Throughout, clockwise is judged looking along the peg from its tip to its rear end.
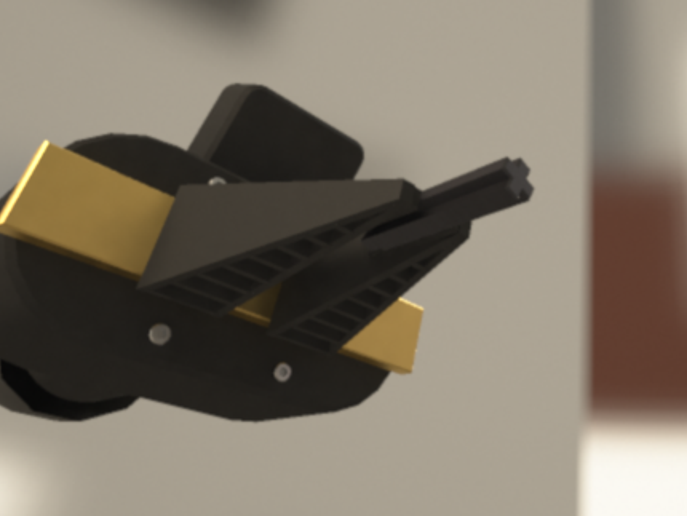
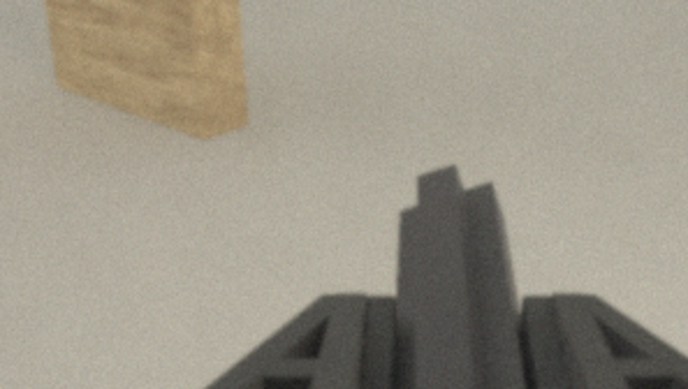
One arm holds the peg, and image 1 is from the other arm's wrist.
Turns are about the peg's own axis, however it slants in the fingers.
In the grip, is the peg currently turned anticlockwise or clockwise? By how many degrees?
18.9° clockwise
